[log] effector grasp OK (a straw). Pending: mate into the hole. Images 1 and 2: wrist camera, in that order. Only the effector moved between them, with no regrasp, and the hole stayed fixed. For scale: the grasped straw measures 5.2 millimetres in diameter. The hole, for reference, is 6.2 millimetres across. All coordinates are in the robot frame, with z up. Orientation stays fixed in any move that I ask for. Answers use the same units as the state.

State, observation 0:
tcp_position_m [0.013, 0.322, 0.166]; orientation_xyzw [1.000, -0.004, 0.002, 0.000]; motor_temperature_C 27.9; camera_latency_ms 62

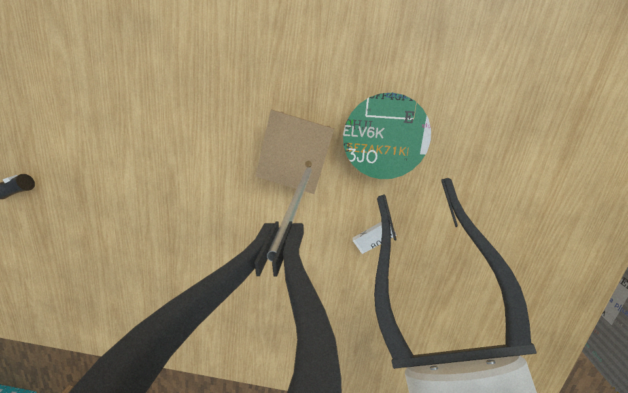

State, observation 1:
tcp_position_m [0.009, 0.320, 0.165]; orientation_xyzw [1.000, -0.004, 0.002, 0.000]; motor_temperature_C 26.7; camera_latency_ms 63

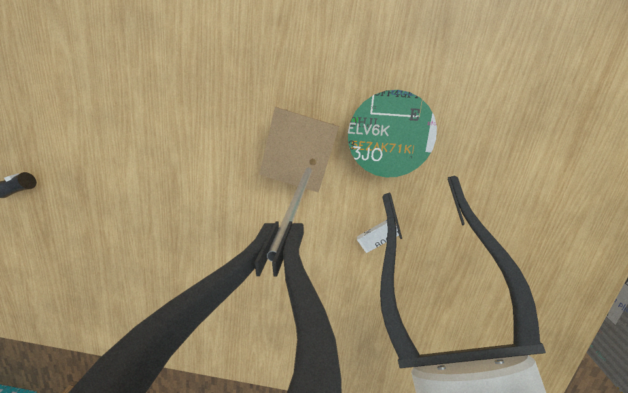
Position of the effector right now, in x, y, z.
[0.009, 0.320, 0.165]
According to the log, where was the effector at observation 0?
[0.013, 0.322, 0.166]
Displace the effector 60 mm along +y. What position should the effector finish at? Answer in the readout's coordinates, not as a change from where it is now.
[0.009, 0.380, 0.165]
